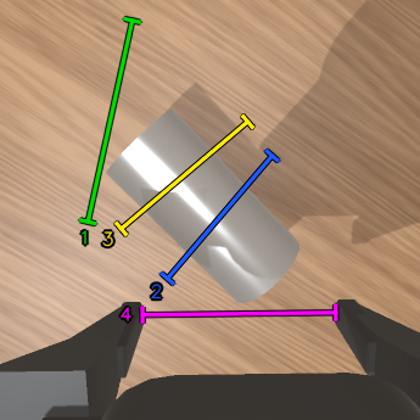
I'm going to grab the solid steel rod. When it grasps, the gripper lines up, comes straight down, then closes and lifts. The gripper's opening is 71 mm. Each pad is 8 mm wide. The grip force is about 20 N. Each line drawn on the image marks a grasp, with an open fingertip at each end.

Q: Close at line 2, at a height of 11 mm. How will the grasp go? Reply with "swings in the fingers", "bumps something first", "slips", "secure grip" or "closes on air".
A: secure grip
